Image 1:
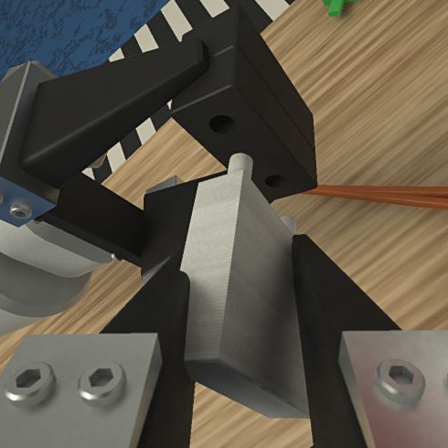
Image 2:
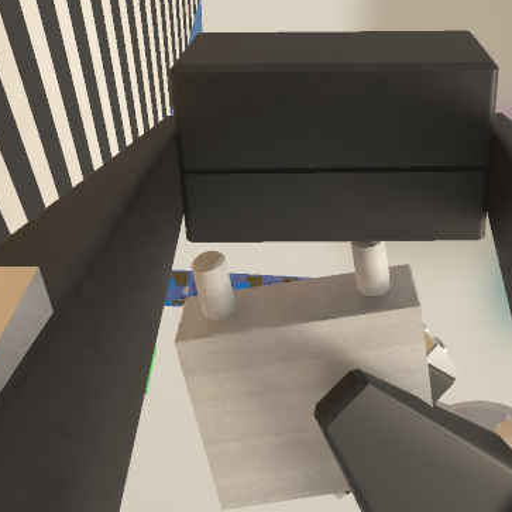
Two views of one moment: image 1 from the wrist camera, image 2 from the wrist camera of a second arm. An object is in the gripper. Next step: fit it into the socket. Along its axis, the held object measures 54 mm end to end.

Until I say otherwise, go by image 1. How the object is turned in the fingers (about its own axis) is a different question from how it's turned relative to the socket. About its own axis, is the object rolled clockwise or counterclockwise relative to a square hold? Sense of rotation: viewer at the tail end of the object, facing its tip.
counterclockwise

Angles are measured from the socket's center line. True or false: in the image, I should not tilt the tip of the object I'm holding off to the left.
False

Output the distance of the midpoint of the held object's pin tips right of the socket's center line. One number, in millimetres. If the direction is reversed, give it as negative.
+4.1

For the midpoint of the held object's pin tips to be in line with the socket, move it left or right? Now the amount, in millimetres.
left, 4.1 mm

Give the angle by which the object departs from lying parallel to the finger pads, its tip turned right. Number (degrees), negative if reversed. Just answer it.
+6

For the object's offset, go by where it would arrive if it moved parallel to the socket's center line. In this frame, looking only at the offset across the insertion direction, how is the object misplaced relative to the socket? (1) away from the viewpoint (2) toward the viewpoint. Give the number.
1

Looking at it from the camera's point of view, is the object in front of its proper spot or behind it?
behind

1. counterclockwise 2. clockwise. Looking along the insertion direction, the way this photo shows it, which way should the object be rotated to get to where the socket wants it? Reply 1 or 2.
1

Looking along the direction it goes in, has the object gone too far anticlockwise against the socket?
No

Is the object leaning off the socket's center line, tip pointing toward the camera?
no

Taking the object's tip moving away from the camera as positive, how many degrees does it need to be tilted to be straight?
-7°
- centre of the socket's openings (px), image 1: [251, 155]
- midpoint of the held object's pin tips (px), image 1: [265, 192]
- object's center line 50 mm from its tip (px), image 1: [249, 376]
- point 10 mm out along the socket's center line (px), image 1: [250, 186]
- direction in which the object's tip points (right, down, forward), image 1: [0.10, -0.81, 0.58]
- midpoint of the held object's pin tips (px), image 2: [286, 246]
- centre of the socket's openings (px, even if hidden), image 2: [335, 210]
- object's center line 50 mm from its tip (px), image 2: [327, 453]
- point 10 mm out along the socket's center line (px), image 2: [335, 259]
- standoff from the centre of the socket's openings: 7.0 mm
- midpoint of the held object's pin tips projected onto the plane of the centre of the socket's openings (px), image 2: [285, 212]
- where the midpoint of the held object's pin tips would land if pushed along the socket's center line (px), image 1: [266, 172]
